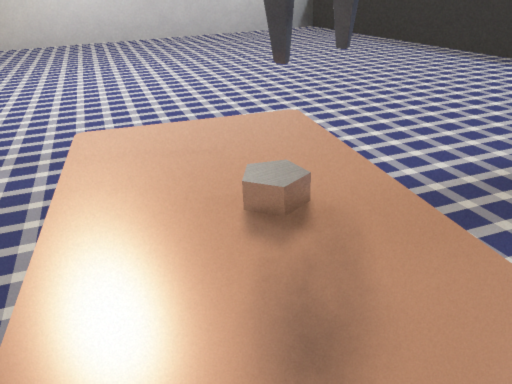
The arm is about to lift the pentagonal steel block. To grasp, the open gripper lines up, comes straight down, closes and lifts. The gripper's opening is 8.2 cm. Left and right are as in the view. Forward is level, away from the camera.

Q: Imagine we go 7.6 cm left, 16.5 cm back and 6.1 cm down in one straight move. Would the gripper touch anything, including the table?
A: No
